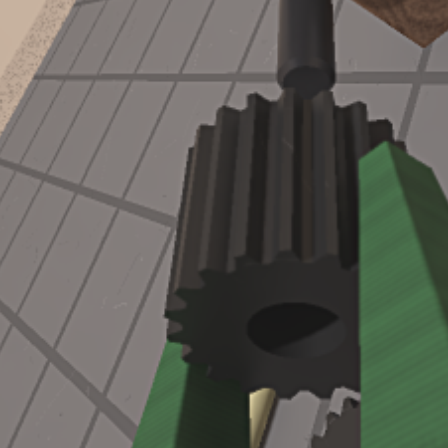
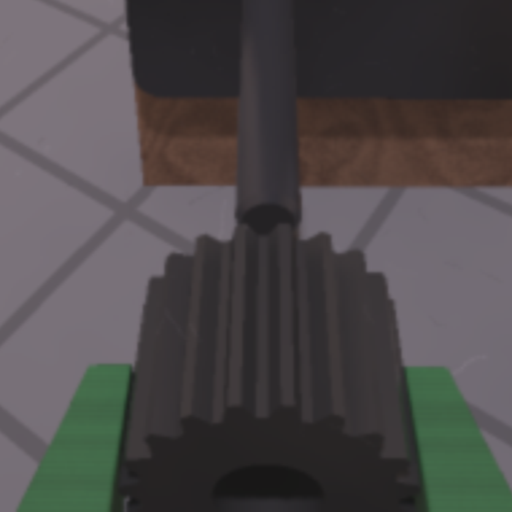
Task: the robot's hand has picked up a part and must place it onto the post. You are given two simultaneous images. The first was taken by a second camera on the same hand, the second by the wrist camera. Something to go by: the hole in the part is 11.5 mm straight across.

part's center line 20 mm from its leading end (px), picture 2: (268, 486)
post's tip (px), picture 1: (306, 82)
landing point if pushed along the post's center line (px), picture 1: (298, 77)
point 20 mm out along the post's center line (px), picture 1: (307, 205)
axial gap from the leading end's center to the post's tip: 15.0 mm

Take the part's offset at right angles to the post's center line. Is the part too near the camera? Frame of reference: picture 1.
Yes
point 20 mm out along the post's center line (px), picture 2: (269, 359)
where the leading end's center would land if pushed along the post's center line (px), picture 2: (268, 213)
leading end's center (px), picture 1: (297, 165)
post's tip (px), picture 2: (268, 222)

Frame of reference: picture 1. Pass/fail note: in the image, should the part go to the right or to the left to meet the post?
To the right

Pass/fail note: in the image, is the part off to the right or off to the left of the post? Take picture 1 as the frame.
Off to the left
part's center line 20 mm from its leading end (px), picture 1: (296, 321)
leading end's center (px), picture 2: (268, 311)
